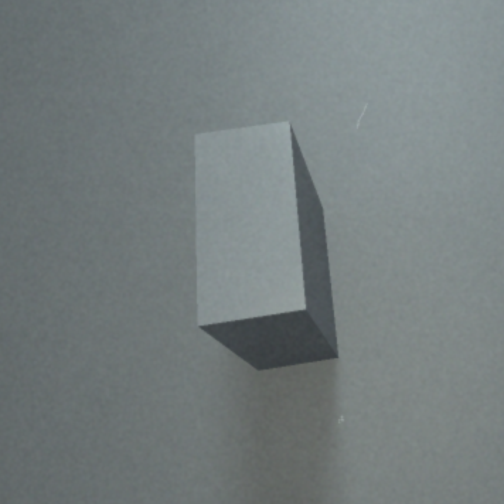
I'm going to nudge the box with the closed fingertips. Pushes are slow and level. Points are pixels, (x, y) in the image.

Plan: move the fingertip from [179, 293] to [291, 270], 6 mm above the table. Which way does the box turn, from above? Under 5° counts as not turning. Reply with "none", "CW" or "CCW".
CW
